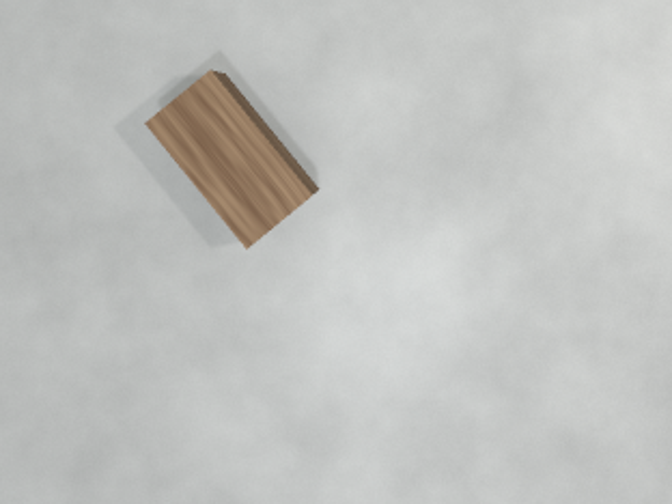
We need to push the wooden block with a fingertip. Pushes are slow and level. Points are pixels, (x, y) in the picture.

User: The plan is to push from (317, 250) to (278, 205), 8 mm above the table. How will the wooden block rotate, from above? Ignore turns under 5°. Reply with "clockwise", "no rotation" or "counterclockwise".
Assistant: no rotation
